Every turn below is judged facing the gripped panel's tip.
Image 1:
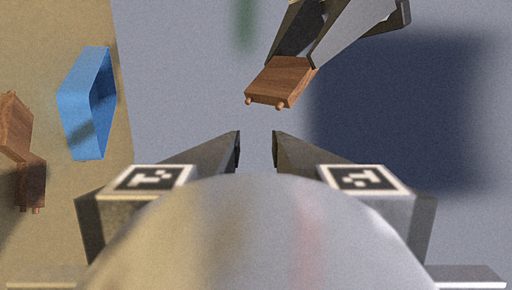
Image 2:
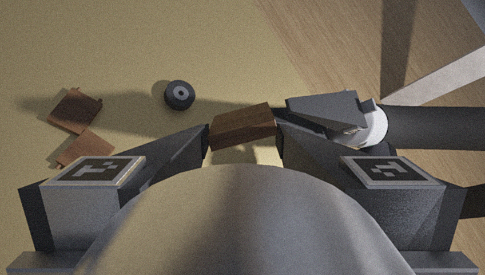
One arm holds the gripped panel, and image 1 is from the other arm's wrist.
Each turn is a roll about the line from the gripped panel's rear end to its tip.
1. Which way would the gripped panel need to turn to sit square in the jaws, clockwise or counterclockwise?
counterclockwise

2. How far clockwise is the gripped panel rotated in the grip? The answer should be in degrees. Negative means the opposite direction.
16

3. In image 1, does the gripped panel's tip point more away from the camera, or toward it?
toward
